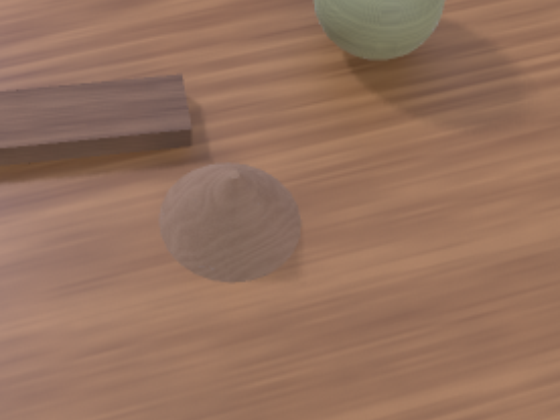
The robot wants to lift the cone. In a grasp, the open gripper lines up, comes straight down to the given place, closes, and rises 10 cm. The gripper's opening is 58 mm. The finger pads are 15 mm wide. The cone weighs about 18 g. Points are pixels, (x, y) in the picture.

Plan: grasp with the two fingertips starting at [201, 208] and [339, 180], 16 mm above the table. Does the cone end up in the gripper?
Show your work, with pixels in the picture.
Way in: a finger hits the cone at [199, 201].
Answer: No
